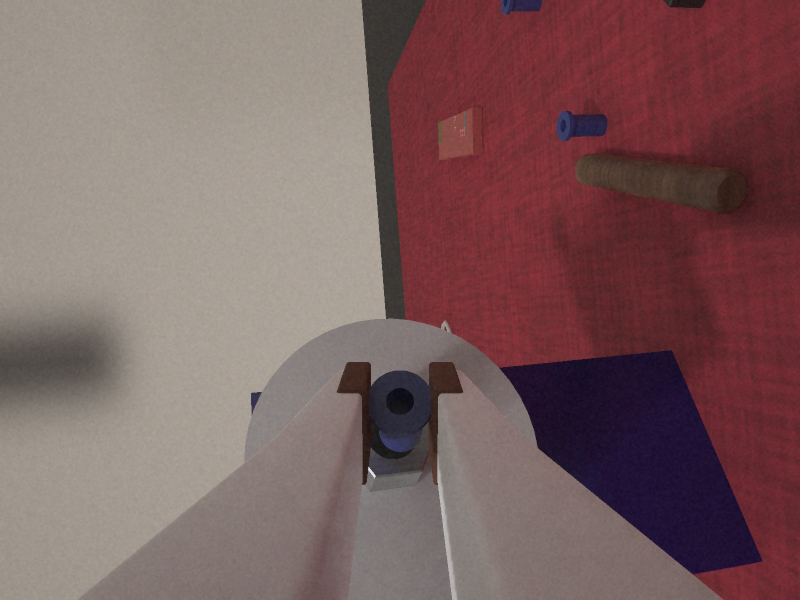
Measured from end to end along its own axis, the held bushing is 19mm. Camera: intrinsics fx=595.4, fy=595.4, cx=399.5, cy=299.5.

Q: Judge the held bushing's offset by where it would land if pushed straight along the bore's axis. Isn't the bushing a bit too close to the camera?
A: Yes

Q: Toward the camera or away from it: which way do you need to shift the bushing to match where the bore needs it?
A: Away

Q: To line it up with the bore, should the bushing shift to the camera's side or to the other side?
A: the other side

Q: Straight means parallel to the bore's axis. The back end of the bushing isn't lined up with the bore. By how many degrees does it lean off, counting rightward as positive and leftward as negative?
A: -7°

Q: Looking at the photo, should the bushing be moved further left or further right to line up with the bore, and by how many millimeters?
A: Further left, 1.4 mm

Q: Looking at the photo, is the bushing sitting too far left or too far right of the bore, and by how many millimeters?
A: Too far right, 1.4 mm

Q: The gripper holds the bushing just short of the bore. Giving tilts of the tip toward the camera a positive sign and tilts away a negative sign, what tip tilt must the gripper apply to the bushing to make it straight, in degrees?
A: +4°

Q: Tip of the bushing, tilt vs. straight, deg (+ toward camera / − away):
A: -4°
